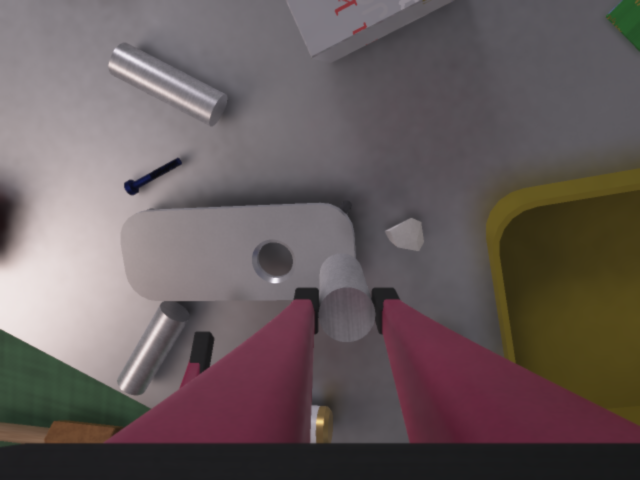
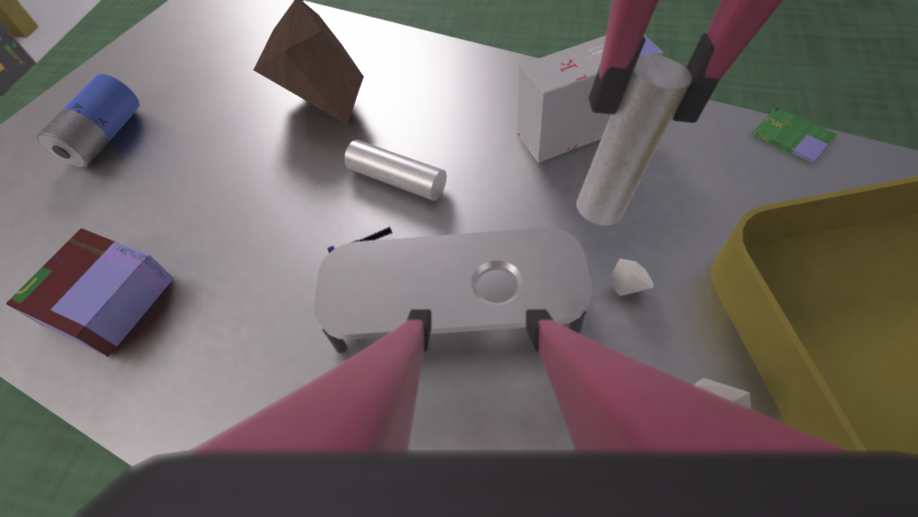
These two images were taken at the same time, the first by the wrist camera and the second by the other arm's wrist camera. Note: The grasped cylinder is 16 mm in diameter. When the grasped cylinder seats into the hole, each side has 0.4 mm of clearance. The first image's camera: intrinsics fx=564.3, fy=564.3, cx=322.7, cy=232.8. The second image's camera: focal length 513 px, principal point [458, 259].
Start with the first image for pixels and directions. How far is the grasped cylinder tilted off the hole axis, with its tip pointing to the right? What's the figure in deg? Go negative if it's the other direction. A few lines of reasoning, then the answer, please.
Tip at [341, 274]
50 mm back along its center line: [346, 313]
If it were straight, that would be at [316, 329]
The difference has a component of 29.7 px to the right
At about 3.47 px/mm, that's 29.7 / 3.47 = 8.6 mm
Its back end leans asin(8.6 / 50) = 10° that way, so its tip points to the left
=> -10
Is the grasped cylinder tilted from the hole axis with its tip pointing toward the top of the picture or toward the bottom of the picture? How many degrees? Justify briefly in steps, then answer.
Tip at [341, 274]
50 mm back along its center line: [346, 313]
If it were straight, that would be at [316, 329]
The difference has a component of 16.5 px toward the top of the picture
At about 3.25 px/mm, that's 16.5 / 3.25 = 5.1 mm
Its back end leans asin(5.1 / 50) = 6° that way, so its tip points toward the bottom of the picture
=> 6° down
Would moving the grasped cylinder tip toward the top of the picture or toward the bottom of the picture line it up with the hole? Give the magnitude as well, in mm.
7.8 mm down
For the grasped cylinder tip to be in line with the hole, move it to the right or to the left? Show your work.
Tip at [341, 274], hole at [273, 261]
Gap along the axis ≈ 35.6 mm
Pushed straight in, it lands at [352, 248]
Its miss has a component of 79.3 px to the right
Scale that way ≈ 2.24 px/mm
Offset = 79.3 / 2.24 = 35.4 mm
=> Left
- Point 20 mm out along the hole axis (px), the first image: [261, 275]
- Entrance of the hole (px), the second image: [496, 282]
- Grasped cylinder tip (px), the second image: [599, 208]
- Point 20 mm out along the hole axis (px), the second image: [496, 253]
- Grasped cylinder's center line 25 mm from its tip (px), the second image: [625, 150]
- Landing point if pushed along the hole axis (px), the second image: [585, 264]
